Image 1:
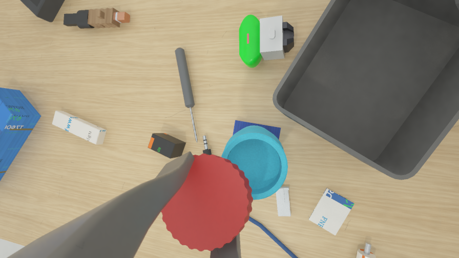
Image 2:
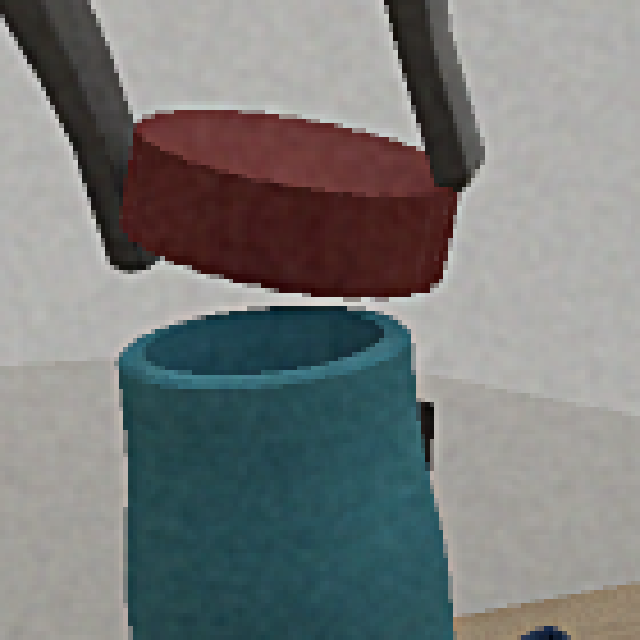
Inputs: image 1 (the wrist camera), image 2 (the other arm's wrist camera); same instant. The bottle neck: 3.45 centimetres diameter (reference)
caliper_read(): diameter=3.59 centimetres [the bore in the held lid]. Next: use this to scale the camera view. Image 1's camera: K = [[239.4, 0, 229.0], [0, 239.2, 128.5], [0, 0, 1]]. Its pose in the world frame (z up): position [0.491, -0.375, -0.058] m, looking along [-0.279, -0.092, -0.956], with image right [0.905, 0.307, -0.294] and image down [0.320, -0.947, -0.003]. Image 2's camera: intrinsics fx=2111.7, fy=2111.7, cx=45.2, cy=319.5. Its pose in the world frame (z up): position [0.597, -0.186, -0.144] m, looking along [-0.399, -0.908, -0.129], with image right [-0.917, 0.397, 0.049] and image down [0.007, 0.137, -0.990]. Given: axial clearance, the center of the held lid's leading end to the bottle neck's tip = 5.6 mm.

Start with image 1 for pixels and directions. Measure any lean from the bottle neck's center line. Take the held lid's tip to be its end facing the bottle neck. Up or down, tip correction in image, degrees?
Up 13°
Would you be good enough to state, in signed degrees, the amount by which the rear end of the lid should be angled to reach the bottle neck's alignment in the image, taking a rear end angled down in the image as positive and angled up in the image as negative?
+13°
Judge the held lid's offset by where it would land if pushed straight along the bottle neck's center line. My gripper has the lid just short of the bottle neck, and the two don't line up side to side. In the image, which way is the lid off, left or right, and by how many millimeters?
Left, 20.8 mm
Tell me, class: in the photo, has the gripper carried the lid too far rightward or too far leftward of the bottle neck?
It has carried it too far leftward.
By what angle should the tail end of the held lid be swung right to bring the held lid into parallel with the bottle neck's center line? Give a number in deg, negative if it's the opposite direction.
8
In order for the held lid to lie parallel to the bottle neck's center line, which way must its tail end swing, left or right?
right
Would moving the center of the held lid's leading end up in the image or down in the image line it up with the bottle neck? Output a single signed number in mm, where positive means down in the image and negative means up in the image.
-15.1
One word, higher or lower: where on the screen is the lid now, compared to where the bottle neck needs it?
lower
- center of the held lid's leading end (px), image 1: [211, 198]
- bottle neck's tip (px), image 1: [253, 166]
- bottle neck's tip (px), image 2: [262, 341]
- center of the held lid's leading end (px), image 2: [280, 246]
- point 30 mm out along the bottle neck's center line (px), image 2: [238, 87]
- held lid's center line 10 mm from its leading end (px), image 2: [294, 171]
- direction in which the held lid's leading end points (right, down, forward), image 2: [-0.14, 0.94, 0.30]
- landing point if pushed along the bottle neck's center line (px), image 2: [284, 289]
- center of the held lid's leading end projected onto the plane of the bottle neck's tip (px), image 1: [213, 194]
